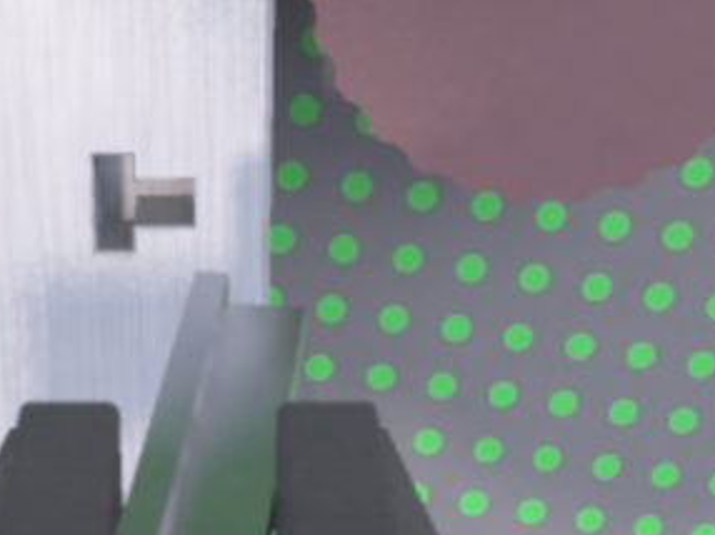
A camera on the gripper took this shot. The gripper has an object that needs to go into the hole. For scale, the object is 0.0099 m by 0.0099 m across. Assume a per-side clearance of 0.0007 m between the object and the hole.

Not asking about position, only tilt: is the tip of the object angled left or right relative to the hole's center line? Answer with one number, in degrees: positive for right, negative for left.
+7.5
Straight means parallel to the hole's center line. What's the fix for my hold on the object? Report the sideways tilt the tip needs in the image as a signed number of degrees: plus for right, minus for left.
-7.5°
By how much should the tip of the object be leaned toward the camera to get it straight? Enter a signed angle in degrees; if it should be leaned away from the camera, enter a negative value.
-4.9°
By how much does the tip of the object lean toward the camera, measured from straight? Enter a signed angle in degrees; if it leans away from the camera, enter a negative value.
4.9°
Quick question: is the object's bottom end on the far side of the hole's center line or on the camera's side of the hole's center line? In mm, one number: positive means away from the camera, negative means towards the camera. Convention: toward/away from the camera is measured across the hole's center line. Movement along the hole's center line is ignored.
-2.8
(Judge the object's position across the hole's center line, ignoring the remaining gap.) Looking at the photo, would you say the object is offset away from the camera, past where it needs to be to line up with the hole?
No
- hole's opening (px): (144, 204)
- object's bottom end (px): (250, 321)
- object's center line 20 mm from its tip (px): (225, 433)
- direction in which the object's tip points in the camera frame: [0.12, -0.56, 0.82]
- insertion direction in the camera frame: [-0.01, -0.49, 0.87]
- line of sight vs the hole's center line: 18.3 deg
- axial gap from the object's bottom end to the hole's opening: 41.7 mm
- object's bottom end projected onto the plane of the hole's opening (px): (239, 180)
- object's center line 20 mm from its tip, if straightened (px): (257, 415)
